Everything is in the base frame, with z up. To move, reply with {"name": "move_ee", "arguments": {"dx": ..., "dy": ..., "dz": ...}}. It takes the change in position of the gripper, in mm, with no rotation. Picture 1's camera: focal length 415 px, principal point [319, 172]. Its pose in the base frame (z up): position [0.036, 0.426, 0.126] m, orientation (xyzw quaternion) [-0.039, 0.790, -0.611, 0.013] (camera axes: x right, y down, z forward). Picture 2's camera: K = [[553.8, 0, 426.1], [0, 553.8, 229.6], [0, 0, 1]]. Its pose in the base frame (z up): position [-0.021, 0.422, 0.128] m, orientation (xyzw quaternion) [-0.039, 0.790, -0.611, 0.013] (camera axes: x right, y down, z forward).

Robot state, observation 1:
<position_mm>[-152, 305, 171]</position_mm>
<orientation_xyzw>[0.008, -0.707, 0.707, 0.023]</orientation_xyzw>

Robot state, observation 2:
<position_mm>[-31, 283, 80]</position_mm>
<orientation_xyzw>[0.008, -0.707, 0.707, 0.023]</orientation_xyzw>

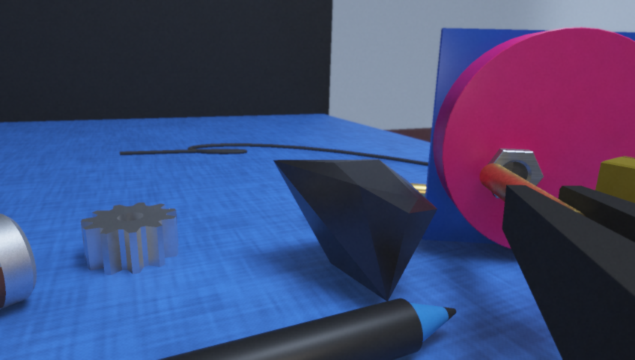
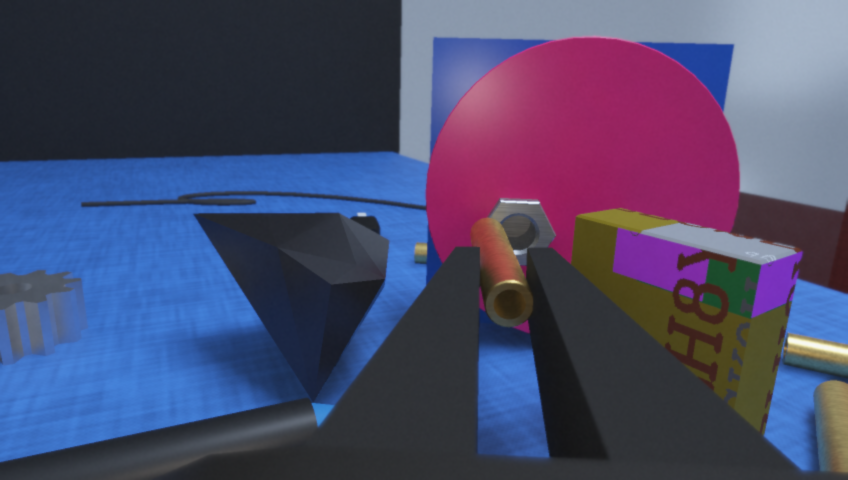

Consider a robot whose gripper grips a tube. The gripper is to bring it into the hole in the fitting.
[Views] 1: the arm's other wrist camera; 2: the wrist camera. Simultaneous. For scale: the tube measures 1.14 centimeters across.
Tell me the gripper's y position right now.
283
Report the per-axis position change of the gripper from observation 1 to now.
[121, -22, -91]
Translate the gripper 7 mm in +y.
{"name": "move_ee", "arguments": {"dx": 0, "dy": 7, "dz": 0}}
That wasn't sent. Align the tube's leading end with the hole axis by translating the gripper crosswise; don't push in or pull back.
{"name": "move_ee", "arguments": {"dx": -10, "dy": 0, "dz": 0}}
